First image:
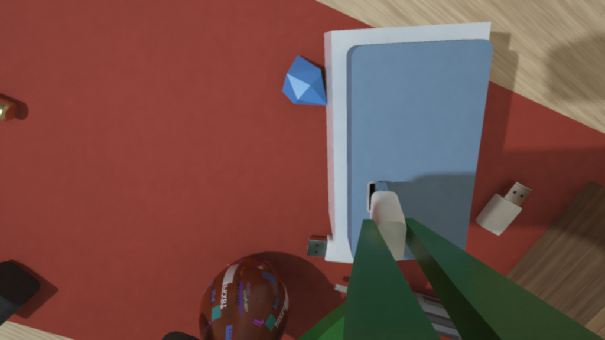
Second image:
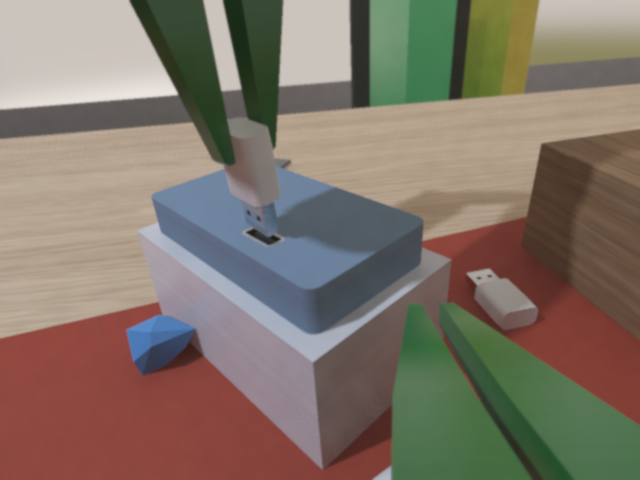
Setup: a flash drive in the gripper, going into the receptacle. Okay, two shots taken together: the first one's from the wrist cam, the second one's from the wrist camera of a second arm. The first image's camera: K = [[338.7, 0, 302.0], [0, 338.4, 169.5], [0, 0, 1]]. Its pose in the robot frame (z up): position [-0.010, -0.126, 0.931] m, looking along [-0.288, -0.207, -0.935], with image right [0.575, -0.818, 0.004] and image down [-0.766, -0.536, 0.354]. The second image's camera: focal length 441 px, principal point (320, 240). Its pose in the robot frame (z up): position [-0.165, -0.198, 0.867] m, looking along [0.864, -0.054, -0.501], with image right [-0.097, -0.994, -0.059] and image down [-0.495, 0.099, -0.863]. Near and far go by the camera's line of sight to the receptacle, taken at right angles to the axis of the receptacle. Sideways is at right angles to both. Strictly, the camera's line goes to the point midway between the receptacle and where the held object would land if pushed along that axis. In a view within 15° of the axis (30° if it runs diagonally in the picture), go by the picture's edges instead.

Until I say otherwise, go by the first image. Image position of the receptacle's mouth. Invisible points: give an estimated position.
(375, 196)
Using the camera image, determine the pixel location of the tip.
(379, 194)
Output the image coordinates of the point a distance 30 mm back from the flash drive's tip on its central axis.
(389, 235)
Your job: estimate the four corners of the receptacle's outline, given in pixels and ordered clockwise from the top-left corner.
(369, 183), (382, 182), (381, 209), (369, 210)
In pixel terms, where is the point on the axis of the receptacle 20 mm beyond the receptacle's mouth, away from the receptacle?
(386, 219)
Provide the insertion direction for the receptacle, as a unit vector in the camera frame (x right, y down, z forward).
[0.00, -0.35, 0.94]
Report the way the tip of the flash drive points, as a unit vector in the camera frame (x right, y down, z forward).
[0.10, -0.40, 0.91]
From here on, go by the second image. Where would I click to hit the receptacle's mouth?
(263, 235)
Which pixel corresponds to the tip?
(262, 227)
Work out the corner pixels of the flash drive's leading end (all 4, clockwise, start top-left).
(246, 223), (257, 217), (280, 231), (268, 238)
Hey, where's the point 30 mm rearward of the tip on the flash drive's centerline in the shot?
(243, 138)
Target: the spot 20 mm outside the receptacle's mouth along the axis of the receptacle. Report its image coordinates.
(254, 176)
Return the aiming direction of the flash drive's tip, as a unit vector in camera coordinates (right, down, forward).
[0.10, 0.80, 0.59]
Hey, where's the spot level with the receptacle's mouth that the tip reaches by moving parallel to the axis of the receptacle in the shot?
(263, 232)
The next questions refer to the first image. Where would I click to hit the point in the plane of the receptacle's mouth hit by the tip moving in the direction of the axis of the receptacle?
(378, 193)
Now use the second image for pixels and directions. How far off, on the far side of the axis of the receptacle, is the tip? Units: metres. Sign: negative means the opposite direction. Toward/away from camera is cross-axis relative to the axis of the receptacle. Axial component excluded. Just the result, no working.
0.0022
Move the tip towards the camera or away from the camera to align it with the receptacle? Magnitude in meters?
Towards, 0.0022 m
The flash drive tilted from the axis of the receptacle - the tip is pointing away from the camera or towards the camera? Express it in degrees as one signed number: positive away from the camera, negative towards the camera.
5.6
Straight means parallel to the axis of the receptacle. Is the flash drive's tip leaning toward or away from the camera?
It's leaning away from the camera.
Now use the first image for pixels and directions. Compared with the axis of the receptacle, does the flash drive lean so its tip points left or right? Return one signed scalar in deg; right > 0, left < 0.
6.7
